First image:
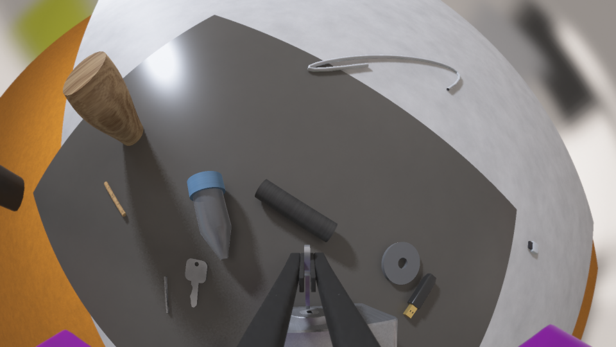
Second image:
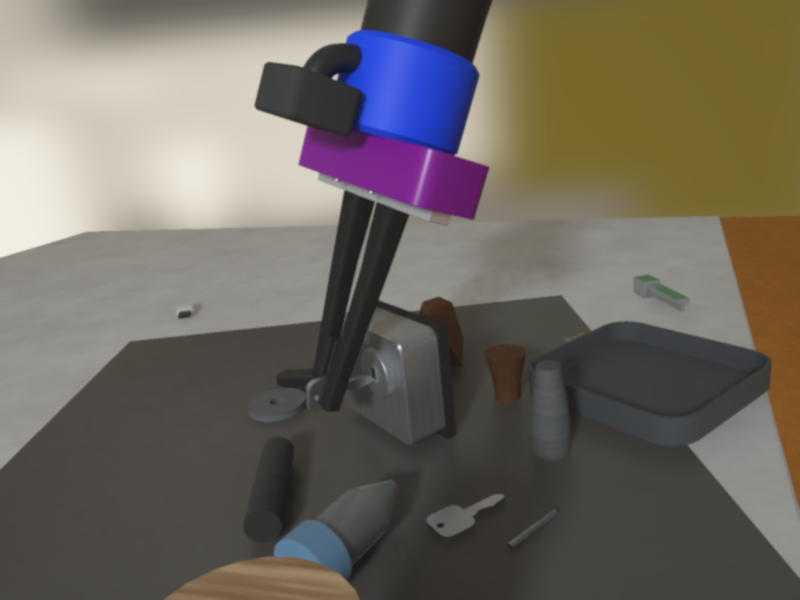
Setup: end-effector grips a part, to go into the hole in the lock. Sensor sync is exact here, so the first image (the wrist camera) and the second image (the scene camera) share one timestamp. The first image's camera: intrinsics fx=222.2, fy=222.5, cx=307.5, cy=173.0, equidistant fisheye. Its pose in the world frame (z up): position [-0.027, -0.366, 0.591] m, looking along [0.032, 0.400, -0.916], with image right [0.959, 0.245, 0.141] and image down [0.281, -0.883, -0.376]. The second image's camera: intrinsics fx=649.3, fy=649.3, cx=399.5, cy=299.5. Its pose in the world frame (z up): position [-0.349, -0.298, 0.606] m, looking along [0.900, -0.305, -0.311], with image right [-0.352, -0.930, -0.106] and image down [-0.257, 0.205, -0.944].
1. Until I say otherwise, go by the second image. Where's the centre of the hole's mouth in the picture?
[373, 372]

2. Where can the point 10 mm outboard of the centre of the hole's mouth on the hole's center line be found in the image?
[359, 378]

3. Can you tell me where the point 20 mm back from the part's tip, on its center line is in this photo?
[344, 387]

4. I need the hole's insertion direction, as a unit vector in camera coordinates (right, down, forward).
[0.81, -0.26, 0.52]

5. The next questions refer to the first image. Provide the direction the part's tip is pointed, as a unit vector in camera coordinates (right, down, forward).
[0.01, 0.95, -0.30]

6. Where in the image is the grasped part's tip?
[307, 308]

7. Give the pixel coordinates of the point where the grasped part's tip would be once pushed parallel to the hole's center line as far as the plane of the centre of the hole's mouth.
[307, 311]

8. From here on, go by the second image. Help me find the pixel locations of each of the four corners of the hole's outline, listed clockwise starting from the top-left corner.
[371, 366], [374, 368], [375, 379], [373, 377]

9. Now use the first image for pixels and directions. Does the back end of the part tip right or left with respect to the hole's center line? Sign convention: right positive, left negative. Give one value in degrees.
-1

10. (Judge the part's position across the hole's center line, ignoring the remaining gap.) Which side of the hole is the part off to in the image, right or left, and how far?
Left, 1 mm

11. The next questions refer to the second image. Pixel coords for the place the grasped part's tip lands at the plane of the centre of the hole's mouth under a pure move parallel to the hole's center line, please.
[374, 377]

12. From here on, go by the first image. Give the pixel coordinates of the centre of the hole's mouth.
[309, 312]

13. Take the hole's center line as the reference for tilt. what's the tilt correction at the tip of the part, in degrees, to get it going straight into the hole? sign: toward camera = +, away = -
+5°

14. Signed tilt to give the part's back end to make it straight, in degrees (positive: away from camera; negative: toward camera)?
+5°

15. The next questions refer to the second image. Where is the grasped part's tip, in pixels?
[372, 378]

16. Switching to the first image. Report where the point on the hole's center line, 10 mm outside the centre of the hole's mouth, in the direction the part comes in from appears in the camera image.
[309, 297]
